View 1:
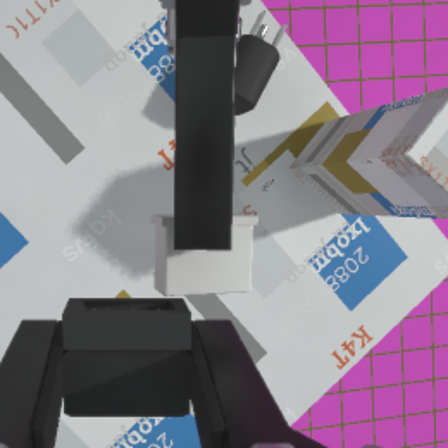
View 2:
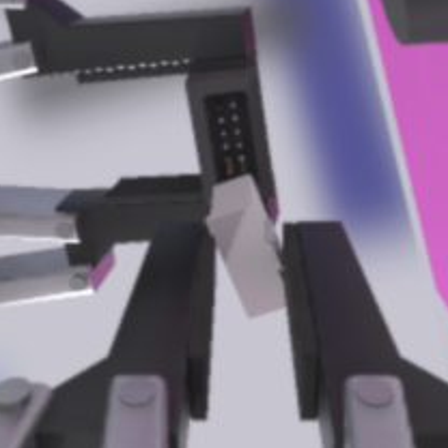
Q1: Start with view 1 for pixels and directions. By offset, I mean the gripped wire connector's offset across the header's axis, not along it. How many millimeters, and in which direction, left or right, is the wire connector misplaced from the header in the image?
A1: 17.4 mm, right

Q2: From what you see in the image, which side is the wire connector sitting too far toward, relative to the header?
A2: The right

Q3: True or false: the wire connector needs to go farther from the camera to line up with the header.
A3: False

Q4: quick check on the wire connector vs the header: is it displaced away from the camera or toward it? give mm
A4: away from the camera, 2.6 mm

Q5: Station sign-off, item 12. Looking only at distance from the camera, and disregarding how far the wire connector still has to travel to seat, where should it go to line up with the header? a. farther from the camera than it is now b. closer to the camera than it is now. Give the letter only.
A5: b
